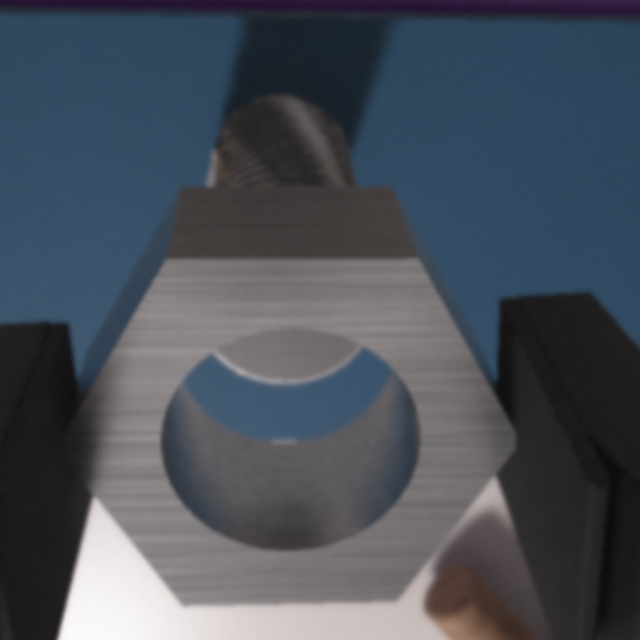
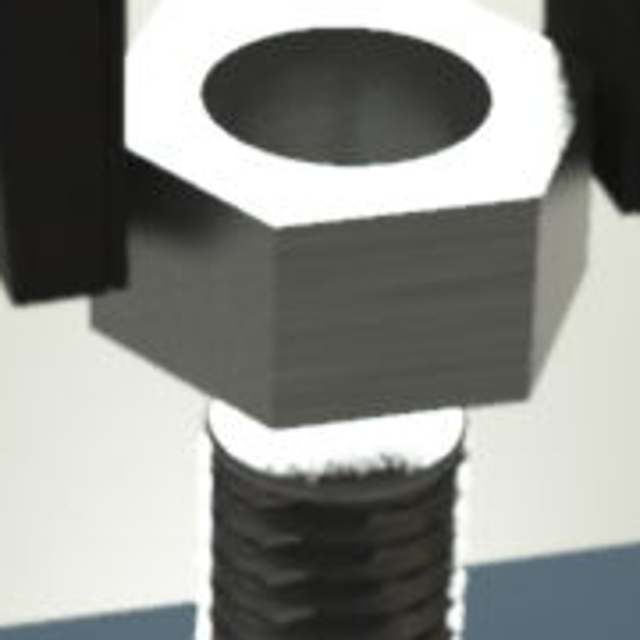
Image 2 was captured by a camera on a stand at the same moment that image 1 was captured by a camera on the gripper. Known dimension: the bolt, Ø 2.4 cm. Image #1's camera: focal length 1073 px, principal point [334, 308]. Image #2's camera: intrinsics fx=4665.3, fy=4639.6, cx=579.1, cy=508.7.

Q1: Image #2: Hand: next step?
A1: It's lined up and straight, so guide it straight on.
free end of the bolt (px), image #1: [286, 303]
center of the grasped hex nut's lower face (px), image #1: [286, 348]
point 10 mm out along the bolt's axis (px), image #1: [288, 340]
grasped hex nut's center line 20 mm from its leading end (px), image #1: [291, 443]
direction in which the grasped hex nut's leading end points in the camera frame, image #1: [-0.06, -0.42, 0.91]
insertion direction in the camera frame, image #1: [-0.06, -0.42, 0.91]
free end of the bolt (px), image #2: [336, 415]
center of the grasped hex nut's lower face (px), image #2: [341, 301]
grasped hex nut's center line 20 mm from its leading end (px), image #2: [346, 98]
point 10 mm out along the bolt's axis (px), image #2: [339, 319]
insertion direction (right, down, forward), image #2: [-0.06, 0.83, 0.56]
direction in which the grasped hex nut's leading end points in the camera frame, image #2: [-0.05, 0.83, 0.56]
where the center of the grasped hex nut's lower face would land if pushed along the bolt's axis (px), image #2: [338, 414]
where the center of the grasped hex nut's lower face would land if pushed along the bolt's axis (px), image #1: [285, 305]
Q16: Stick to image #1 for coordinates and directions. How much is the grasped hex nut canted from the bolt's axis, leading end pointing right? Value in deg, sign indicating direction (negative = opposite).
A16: 0
